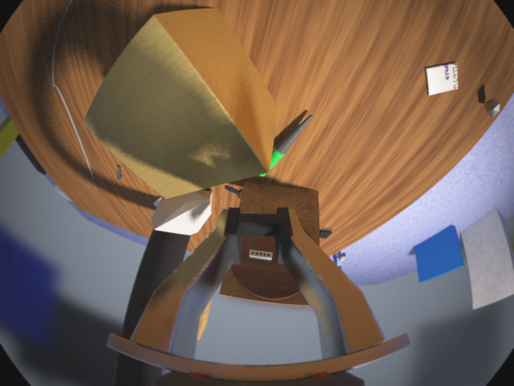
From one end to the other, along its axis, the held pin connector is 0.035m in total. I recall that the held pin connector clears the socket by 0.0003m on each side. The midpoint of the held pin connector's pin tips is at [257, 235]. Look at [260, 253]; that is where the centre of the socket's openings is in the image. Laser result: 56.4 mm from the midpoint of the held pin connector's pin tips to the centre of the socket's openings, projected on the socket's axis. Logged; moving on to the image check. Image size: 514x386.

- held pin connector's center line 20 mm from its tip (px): [258, 227]
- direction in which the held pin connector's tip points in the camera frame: [-0.05, 0.44, 0.90]
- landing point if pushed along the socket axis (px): [257, 259]
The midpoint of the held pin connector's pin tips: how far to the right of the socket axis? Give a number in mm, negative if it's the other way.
-2.9
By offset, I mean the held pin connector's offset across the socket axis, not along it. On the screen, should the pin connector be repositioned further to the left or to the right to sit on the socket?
It should be repositioned further to the right.
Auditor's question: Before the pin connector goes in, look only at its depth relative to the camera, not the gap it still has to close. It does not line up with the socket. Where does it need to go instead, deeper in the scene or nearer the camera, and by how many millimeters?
Deeper in the scene, 5.3 mm
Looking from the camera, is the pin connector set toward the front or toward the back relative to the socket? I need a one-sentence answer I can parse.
It is set toward the front.
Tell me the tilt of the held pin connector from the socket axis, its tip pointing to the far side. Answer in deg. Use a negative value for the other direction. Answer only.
10
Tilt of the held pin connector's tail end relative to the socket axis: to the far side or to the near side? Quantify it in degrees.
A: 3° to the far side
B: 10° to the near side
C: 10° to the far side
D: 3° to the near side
B
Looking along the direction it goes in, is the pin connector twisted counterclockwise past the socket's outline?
Yes.
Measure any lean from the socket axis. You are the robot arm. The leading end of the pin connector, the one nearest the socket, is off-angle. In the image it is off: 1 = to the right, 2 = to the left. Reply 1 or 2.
2
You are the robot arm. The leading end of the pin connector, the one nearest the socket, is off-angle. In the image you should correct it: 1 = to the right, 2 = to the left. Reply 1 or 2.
1
